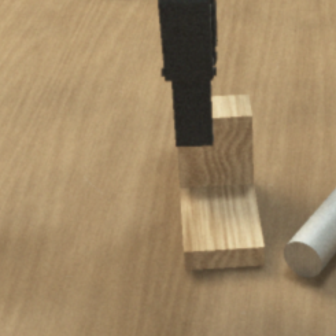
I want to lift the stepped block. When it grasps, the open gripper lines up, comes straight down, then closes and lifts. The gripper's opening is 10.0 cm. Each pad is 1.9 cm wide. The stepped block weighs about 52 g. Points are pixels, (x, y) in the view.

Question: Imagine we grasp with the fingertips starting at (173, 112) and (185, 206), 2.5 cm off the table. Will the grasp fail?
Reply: No
